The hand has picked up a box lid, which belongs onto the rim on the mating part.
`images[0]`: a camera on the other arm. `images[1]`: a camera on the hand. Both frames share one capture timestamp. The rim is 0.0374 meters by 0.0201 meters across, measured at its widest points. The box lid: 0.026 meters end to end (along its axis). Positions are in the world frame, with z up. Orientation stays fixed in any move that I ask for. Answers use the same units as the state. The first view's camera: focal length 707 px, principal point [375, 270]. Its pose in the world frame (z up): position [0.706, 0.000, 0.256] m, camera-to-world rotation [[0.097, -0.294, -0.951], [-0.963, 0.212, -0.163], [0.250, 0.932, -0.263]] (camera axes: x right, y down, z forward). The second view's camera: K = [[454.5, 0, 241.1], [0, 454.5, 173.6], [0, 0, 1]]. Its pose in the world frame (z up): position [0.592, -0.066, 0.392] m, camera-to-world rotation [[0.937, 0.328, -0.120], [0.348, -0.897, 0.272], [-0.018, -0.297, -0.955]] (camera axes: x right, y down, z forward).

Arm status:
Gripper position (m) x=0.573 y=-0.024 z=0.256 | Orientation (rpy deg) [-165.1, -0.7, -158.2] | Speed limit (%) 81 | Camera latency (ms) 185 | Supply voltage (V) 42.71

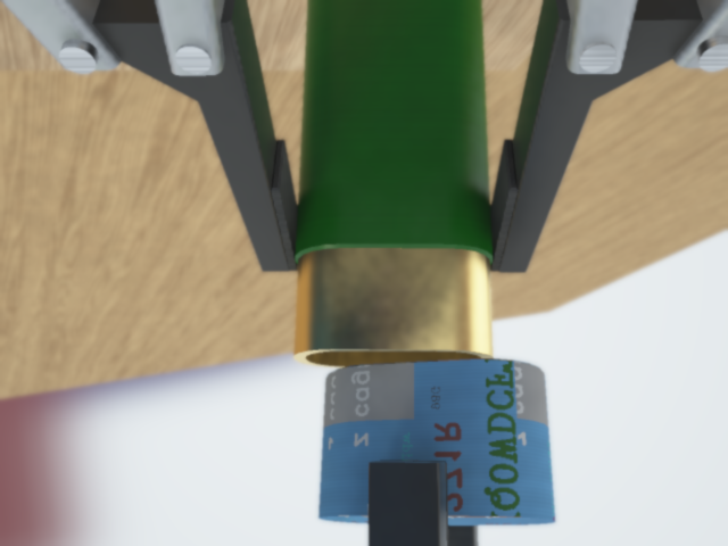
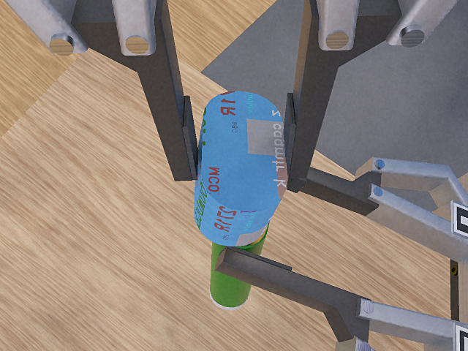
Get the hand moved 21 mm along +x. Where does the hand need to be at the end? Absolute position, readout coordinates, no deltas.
x=0.594 y=-0.024 z=0.256
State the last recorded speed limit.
81%
